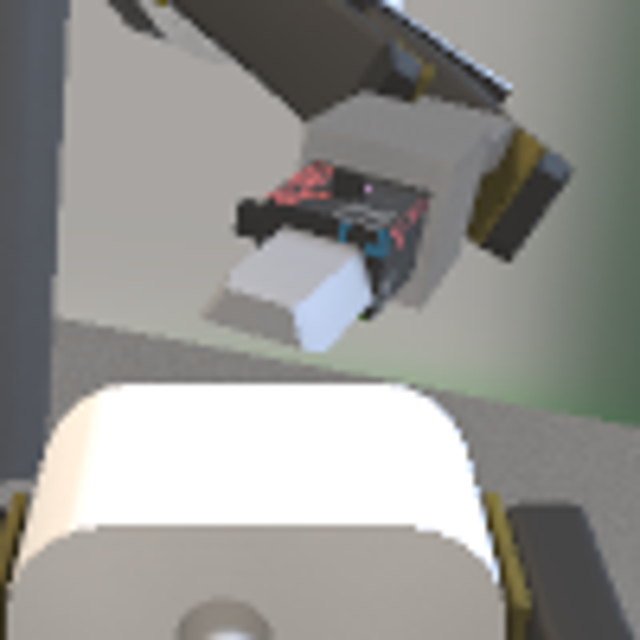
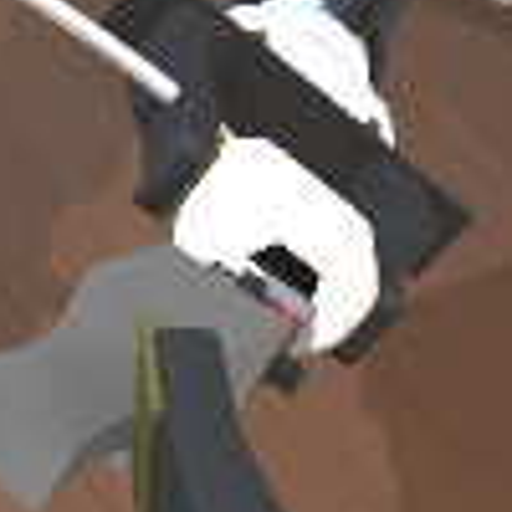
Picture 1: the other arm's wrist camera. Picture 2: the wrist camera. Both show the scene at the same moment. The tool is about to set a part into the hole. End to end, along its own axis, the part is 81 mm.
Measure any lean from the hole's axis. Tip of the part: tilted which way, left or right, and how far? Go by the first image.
20° to the left
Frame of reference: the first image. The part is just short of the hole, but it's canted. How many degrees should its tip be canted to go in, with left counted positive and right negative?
-20°
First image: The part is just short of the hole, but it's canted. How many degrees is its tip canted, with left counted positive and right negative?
+20°
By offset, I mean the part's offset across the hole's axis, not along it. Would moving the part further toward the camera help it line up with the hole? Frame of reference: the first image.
No
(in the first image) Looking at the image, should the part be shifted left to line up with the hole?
Yes
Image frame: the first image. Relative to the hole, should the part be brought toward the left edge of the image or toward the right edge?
It should be brought toward the left edge.
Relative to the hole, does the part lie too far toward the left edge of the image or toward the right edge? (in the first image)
It lies too far toward the right edge.
